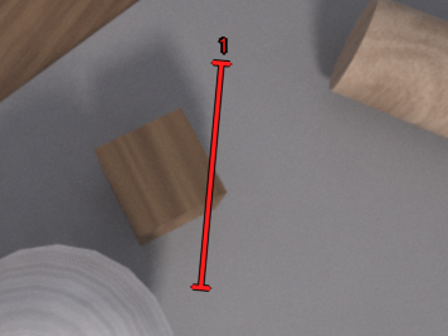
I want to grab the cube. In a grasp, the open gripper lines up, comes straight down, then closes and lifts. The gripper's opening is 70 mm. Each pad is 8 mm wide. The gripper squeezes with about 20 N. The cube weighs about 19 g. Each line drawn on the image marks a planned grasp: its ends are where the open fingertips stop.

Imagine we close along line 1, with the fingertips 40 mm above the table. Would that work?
No
